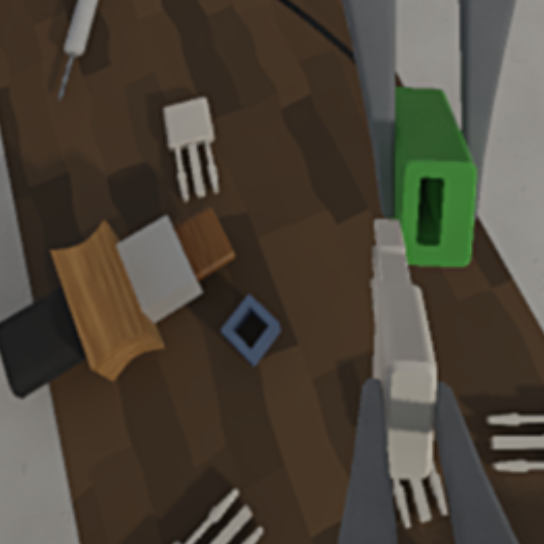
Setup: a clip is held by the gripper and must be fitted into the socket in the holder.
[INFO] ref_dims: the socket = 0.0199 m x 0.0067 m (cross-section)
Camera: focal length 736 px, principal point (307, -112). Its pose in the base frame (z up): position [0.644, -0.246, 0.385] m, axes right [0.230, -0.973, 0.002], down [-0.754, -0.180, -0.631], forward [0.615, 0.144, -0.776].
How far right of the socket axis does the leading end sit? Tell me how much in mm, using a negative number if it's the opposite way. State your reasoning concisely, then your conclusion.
Leading end at (385, 253), socket at (430, 211)
Gap along the axis ≈ 22.5 mm
Pushed straight in, it lands at (378, 201)
Its miss has a component of 49.0 px left
Scale that way ≈ 3.69 px/mm
Offset = 49.0 / 3.69 = 13.3 mm
So: -13.3
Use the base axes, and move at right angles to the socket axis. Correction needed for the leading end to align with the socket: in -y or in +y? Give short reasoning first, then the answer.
Move right ≈ 13.3 mm, along [0.35, -0.92, 0.16]
Move away from the camera ≈ 5.7 mm, along [-0.61, -0.35, -0.71]
y: 13.3 × -0.92 + 5.7 × -0.35 = -14.2 mm
So: -y
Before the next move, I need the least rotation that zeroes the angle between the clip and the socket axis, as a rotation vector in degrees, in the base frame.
[0, 0, 0]
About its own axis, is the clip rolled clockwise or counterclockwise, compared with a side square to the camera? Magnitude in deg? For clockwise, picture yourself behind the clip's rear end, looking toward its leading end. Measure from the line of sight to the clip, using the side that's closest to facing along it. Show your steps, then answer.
Across its leading end, its midline runs from (372, 252) to (397, 253)
Square to the camera, that would run from (373, 254) to (397, 251)
So it's rolled about 10° clockwise
So: 10° clockwise
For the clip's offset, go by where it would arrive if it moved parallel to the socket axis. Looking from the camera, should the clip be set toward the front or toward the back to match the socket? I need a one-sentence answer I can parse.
It should be set toward the back.
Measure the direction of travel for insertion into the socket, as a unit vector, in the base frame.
[0.71, 0.15, -0.68]
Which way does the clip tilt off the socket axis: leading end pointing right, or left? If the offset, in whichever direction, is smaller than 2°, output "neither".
neither
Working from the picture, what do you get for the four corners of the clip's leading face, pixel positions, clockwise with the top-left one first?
(374, 219), (399, 220), (395, 286), (371, 285)
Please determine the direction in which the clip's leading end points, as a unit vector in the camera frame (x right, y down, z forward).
[0.02, -0.13, 0.99]
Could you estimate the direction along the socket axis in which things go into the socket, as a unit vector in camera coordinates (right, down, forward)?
[0.02, -0.13, 0.99]
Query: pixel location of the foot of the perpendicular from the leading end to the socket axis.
(443, 265)
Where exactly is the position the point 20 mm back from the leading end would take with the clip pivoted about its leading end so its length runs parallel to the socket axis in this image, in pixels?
(393, 311)
